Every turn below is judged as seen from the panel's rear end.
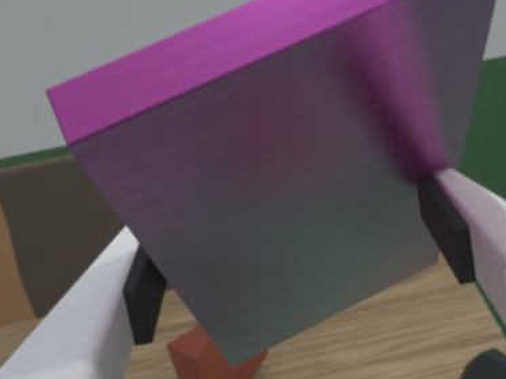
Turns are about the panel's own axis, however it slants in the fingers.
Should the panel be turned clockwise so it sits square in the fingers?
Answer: yes
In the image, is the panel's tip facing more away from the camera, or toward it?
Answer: away
